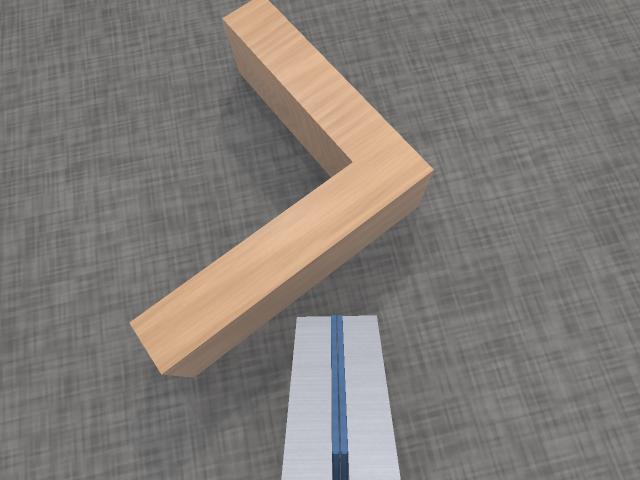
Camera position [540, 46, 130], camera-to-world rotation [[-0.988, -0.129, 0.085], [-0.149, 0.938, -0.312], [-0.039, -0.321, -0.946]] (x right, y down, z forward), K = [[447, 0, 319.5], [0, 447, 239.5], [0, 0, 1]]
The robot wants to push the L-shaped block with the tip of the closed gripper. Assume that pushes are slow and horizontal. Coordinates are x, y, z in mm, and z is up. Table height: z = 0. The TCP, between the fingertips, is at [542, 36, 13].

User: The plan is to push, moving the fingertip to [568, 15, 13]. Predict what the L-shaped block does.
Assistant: It slides, and turns clockwise by about 25° (seen from above).
